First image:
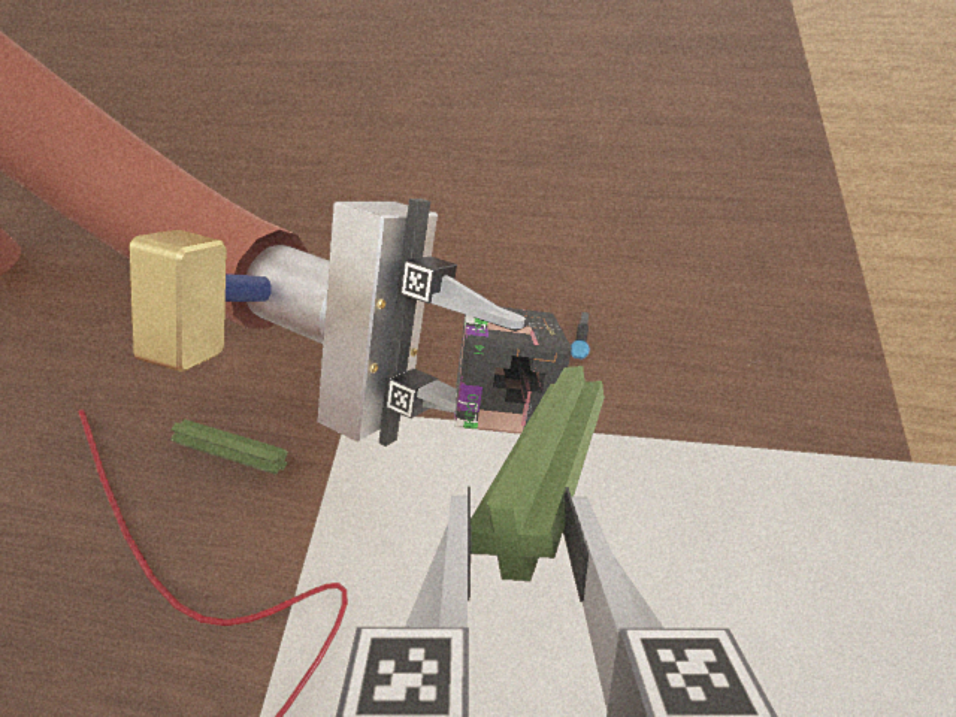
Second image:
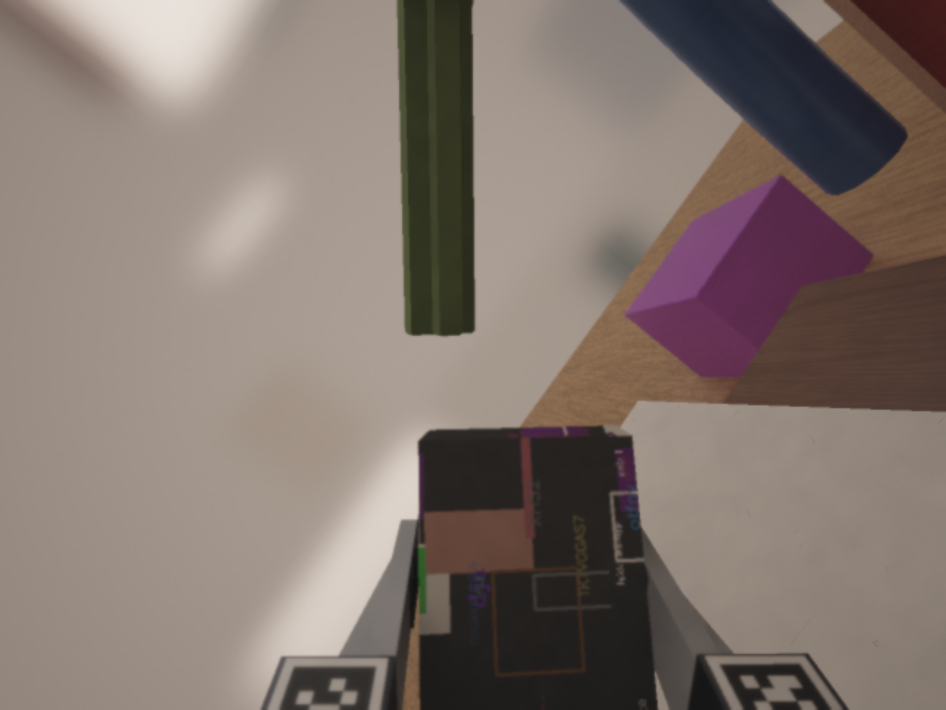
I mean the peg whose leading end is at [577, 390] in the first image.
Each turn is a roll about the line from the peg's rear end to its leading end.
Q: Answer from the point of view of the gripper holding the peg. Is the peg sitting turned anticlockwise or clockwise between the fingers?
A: Anticlockwise

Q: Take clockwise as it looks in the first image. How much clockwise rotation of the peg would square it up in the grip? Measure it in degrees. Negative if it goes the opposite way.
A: 12

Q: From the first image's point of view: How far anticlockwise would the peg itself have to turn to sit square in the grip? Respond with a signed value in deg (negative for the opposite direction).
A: -12

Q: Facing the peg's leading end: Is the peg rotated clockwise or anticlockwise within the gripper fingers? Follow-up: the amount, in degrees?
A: Clockwise, 12°
